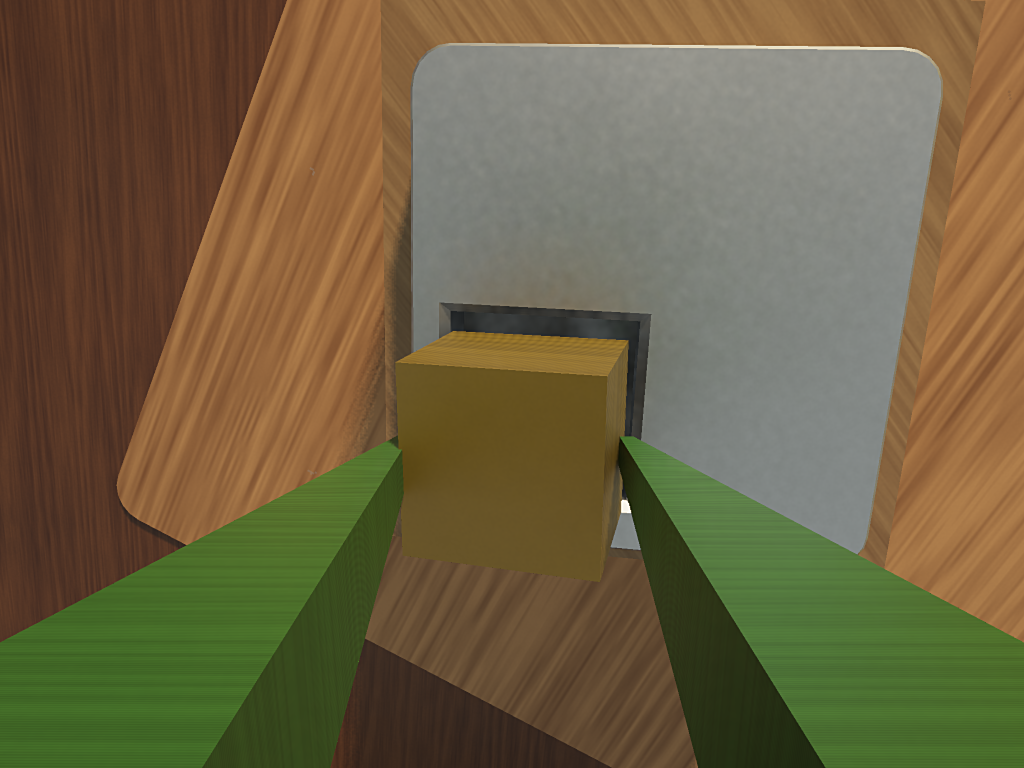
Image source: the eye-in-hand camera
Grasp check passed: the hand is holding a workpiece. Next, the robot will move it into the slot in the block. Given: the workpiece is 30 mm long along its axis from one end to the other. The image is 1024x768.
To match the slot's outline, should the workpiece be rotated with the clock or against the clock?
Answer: with
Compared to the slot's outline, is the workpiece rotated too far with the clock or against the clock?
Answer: against
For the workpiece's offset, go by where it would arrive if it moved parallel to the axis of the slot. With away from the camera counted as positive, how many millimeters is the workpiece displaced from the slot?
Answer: 1.7 mm
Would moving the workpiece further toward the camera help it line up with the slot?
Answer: Yes
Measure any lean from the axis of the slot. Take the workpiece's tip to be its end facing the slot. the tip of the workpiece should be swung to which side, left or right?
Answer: left
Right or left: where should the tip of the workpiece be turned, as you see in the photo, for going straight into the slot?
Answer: left
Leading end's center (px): (537, 421)
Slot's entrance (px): (539, 409)
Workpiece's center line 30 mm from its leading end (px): (498, 471)
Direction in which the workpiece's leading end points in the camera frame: [0.26, -0.24, 0.93]
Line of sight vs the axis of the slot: 18°
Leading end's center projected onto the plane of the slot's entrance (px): (538, 417)
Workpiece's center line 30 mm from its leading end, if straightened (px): (519, 473)
